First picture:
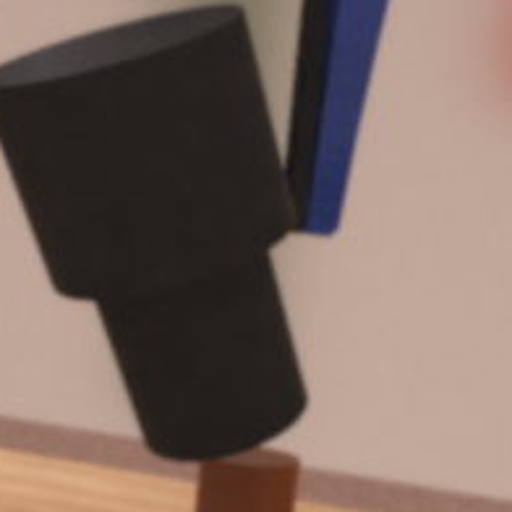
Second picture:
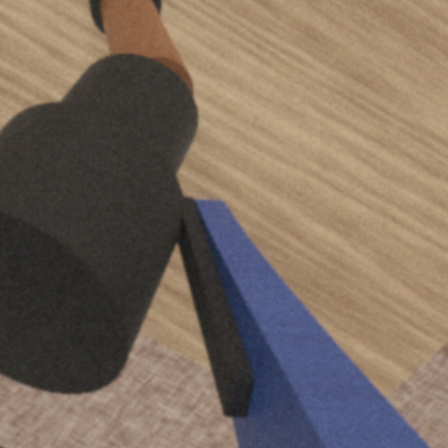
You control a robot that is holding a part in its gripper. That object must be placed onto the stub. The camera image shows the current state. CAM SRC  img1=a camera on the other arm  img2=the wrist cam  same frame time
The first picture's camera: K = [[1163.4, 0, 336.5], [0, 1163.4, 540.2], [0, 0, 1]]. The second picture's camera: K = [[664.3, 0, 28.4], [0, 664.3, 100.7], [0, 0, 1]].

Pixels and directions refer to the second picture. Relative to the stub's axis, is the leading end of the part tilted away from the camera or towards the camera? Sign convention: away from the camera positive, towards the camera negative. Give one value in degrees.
-3
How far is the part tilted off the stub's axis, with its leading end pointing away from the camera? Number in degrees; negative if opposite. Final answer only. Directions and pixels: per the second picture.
-3
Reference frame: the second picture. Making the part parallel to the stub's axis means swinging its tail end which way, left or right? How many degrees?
right, 26°
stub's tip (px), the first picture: [250, 455]
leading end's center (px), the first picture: [226, 419]
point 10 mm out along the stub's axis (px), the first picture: [257, 385]
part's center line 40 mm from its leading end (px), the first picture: [136, 127]
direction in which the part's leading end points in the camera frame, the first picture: [0.22, 0.82, 0.53]
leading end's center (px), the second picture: [135, 109]
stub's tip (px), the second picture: [155, 92]
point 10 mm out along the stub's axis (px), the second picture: [162, 113]
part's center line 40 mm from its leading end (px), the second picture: [41, 255]
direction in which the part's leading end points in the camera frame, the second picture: [0.45, -0.50, 0.74]
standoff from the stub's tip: 5.2 mm
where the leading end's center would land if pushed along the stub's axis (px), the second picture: [132, 99]
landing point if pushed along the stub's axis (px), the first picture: [223, 455]
